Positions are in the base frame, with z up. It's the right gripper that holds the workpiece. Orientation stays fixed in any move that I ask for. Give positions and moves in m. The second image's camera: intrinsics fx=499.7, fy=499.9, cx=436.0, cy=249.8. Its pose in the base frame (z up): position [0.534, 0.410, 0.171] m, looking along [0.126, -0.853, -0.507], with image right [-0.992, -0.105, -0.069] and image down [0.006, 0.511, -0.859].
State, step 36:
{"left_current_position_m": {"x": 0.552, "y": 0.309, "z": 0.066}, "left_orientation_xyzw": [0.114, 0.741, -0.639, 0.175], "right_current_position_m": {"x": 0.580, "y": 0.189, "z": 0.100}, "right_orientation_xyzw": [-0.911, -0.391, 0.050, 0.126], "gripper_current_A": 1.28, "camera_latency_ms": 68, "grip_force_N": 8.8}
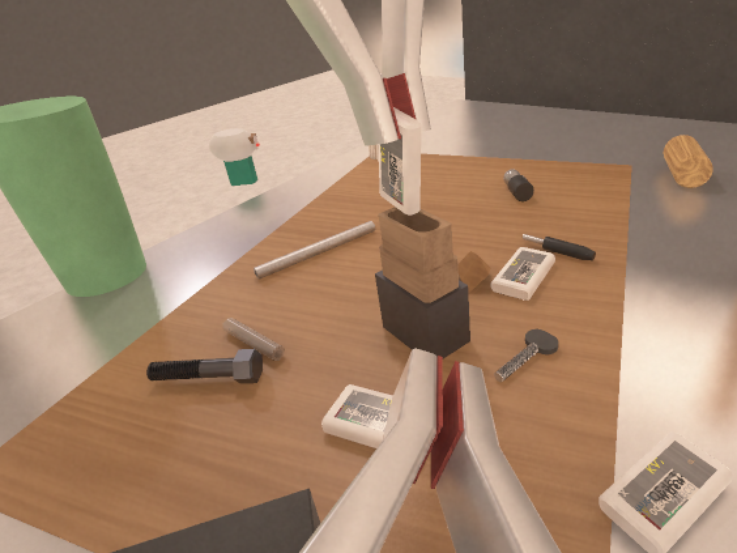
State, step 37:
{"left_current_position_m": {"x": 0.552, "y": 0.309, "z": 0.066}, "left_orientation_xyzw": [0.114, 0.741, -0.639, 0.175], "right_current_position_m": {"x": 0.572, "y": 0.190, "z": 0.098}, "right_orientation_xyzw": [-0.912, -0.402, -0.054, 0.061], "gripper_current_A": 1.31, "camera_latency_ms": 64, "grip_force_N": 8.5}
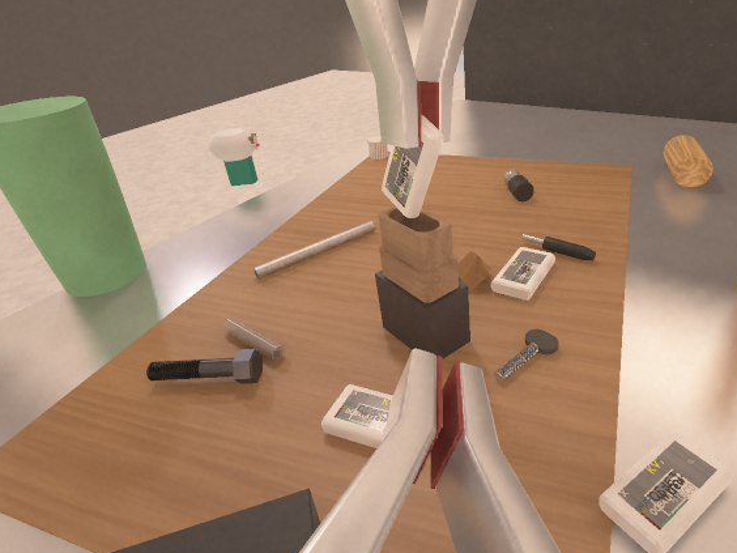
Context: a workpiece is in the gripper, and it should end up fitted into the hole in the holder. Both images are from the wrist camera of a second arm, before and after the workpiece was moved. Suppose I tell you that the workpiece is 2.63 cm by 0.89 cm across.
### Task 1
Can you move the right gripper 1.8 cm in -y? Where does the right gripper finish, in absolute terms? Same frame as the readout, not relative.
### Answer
{"x": 0.572, "y": 0.172, "z": 0.098}
